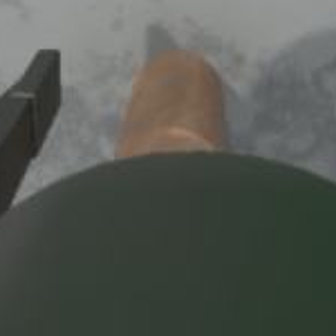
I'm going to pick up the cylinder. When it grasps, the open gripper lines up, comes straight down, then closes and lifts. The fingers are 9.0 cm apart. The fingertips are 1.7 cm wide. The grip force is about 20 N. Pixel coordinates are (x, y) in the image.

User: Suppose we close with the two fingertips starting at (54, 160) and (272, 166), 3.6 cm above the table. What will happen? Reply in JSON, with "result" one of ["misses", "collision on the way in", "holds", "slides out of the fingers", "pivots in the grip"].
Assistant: {"result": "holds"}
